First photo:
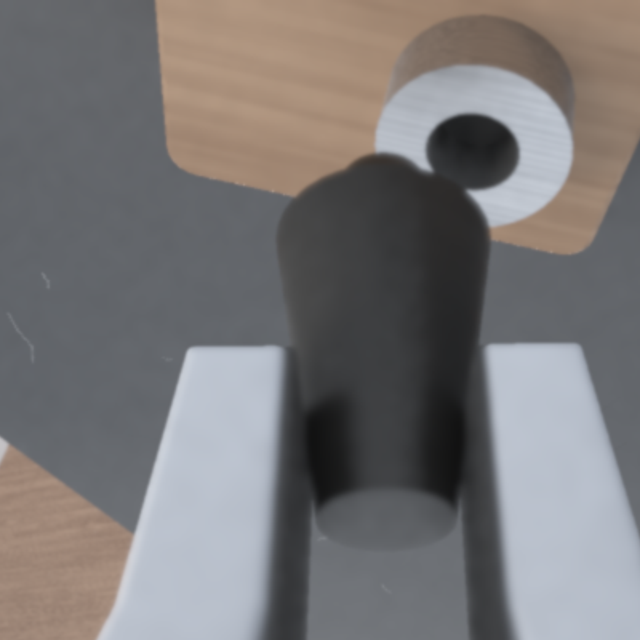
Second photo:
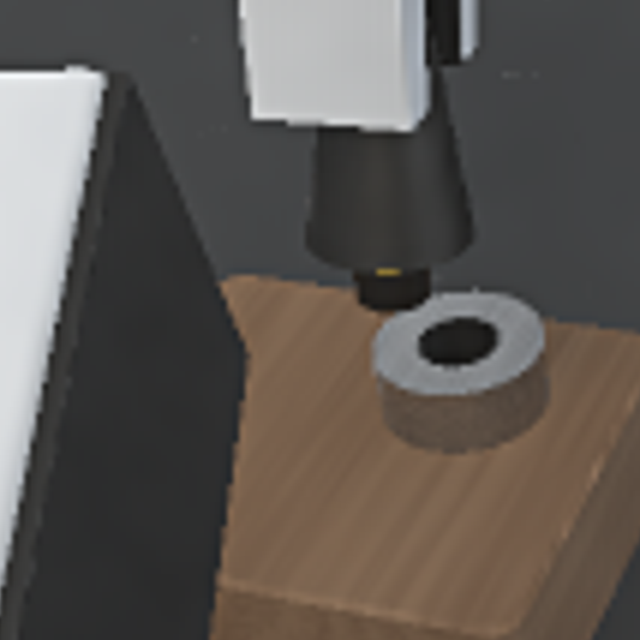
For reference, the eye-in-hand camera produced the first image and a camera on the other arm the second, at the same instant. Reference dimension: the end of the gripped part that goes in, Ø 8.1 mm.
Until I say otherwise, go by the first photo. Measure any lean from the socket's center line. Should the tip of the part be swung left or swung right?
It should be swung right.

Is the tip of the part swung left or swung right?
It's swung left.

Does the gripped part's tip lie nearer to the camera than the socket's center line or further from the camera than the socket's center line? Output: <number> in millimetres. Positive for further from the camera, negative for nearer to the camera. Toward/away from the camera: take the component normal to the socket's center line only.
-3

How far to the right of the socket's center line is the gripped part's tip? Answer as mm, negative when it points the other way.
-8

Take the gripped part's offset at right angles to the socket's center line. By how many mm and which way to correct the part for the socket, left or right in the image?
8 mm right
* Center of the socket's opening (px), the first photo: (472, 153)
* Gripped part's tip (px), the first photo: (383, 186)
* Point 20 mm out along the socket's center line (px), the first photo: (449, 299)
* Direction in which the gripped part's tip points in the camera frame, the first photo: [-0.02, -0.83, 0.55]
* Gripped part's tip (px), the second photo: (393, 297)
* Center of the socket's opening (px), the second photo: (458, 341)
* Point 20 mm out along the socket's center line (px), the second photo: (439, 196)
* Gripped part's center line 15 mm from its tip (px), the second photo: (387, 171)
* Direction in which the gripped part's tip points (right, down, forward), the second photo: [-0.04, 0.91, 0.41]
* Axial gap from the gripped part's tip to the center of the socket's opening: 11 mm
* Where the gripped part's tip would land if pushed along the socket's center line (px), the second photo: (405, 378)
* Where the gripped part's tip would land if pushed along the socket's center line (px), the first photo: (401, 110)
